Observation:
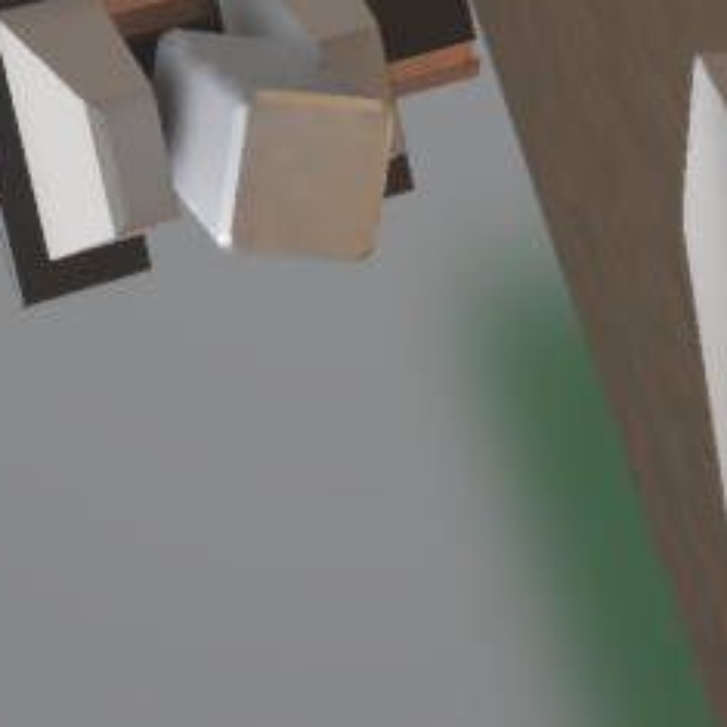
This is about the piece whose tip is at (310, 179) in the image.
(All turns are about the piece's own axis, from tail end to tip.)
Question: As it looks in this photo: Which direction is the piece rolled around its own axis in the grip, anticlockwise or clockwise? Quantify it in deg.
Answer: 20° clockwise
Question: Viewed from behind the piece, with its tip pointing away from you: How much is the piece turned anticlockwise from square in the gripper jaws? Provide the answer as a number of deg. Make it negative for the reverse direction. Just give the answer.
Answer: +20
